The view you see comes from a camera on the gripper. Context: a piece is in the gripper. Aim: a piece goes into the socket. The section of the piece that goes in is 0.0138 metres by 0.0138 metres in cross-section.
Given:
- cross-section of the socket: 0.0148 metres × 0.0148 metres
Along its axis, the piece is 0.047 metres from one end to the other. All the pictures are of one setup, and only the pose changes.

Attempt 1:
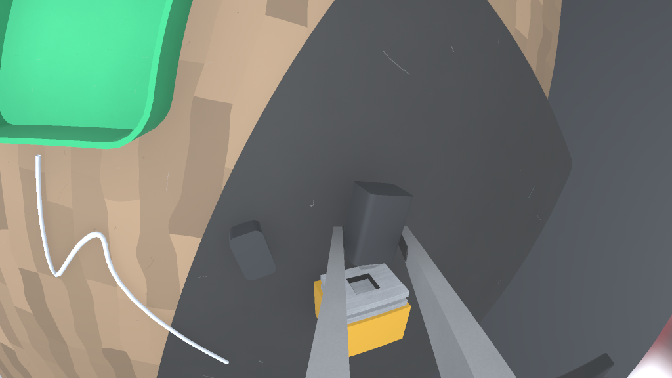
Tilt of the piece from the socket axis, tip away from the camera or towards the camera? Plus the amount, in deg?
6° towards
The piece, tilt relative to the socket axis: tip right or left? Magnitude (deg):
9° left
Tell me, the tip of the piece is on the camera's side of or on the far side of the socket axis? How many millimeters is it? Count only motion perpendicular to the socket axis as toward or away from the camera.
2.6 mm to the far side
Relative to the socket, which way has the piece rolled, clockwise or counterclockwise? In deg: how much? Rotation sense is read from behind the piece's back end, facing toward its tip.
1° counterclockwise
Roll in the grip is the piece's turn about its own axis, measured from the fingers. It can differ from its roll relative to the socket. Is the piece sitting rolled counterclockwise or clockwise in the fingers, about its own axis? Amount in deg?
22° counterclockwise
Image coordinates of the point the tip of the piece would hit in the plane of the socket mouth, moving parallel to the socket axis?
(362,280)

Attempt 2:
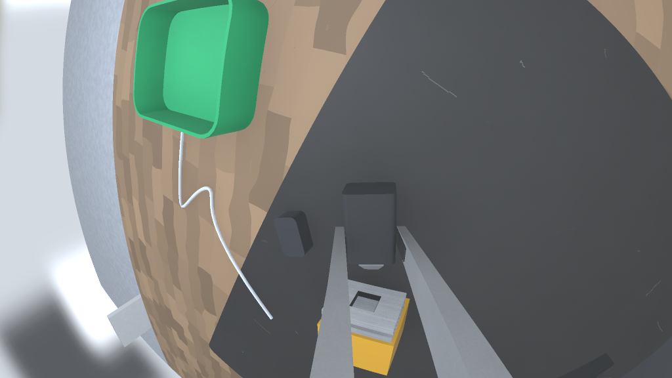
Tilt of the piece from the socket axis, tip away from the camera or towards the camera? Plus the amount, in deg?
2° towards
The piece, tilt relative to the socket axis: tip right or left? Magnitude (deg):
5° right
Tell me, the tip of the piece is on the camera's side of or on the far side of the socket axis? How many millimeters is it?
6.7 mm to the far side
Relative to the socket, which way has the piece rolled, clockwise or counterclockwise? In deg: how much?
14° counterclockwise
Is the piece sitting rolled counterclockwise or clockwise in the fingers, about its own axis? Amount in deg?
10° clockwise
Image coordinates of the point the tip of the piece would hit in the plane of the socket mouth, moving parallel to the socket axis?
(369,294)

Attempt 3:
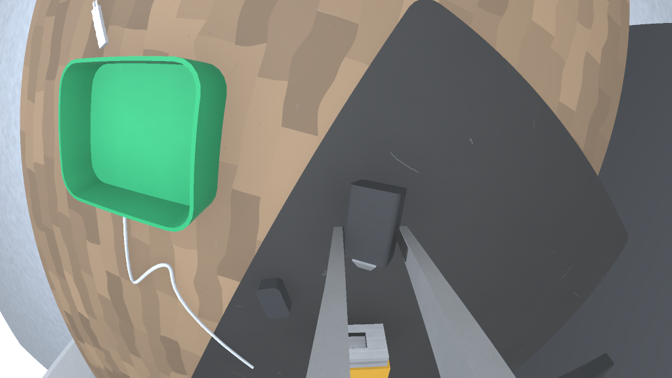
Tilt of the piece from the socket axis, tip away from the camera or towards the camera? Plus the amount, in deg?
8° towards
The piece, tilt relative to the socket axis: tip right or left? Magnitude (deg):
6° left
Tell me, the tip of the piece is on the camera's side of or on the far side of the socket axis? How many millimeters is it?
2.0 mm to the camera's side
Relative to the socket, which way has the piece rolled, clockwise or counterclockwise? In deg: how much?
25° clockwise
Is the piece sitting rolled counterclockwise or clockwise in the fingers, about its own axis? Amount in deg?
24° clockwise
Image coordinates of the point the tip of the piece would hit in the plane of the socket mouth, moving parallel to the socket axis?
(360,342)

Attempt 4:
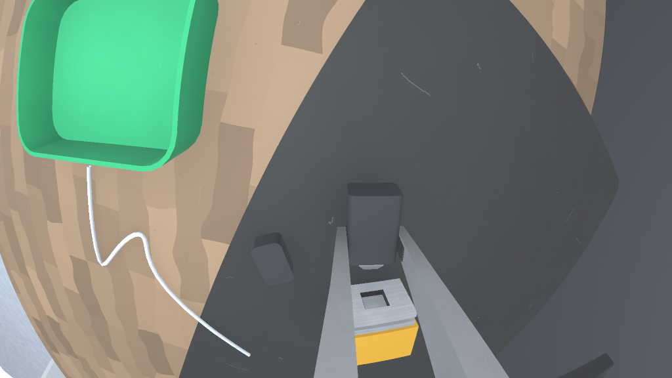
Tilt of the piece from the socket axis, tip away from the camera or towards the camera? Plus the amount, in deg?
2° towards
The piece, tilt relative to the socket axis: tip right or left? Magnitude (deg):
1° left
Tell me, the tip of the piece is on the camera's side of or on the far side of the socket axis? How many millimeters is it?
3.8 mm to the far side
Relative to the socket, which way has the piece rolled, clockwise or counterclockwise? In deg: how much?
8° clockwise
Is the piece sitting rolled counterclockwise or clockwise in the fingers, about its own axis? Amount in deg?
0°
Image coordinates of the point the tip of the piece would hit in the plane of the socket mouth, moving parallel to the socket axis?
(367,294)

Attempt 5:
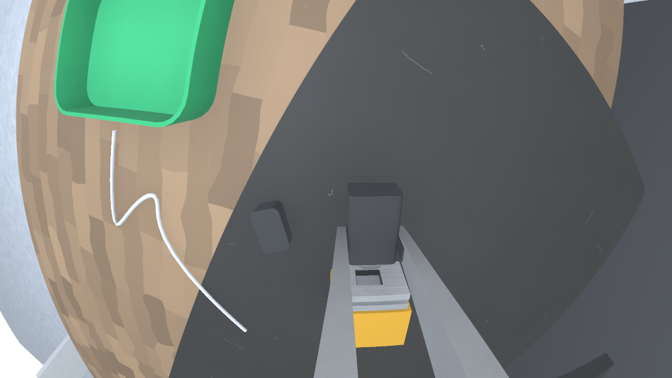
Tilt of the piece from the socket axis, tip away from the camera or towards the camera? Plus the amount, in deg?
0°
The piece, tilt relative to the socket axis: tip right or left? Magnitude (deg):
0°
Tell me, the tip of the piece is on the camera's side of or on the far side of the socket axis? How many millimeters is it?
0.1 mm to the camera's side
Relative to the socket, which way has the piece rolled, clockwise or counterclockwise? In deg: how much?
0°
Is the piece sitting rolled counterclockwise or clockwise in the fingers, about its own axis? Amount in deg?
0°
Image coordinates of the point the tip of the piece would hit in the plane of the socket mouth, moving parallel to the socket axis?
(368,277)

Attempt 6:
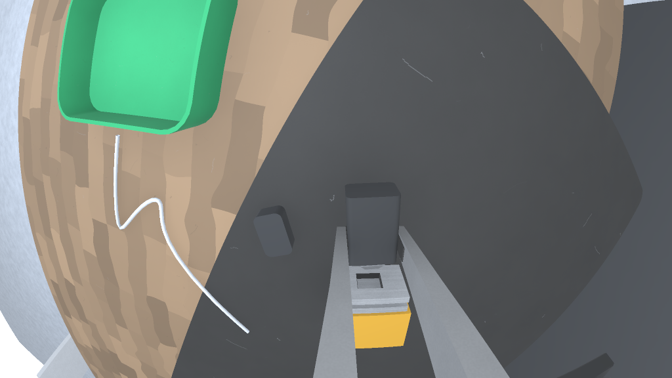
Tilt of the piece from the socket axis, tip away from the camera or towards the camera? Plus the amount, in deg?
1° away
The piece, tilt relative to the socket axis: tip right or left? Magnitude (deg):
2° right
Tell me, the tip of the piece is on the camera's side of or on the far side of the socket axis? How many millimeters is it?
2.1 mm to the camera's side
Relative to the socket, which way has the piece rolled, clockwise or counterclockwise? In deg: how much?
0°
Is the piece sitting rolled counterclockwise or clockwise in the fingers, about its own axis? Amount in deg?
0°
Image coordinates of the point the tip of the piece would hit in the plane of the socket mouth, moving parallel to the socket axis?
(369,282)

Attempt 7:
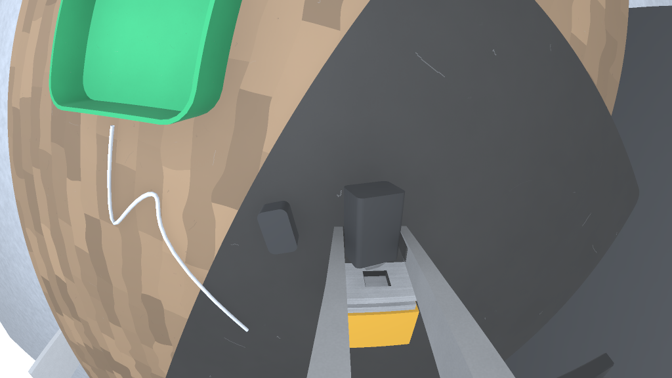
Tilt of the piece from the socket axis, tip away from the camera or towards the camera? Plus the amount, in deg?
1° towards
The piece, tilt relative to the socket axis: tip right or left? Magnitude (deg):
2° right
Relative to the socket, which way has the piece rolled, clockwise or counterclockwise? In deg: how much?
19° counterclockwise
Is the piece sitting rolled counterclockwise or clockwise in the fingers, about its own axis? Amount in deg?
20° counterclockwise
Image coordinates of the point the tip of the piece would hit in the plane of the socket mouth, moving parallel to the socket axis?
(368,278)

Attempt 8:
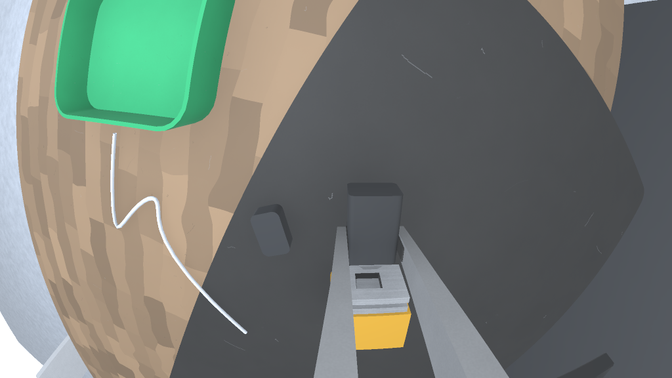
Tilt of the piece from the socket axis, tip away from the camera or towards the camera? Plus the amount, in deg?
0°
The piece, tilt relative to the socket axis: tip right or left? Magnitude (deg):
0°
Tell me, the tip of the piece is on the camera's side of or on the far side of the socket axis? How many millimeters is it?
0.0 mm
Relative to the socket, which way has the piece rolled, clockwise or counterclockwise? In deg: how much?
0°
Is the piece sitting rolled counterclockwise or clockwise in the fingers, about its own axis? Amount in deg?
0°
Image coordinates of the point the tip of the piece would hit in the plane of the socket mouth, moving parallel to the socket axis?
(368,280)
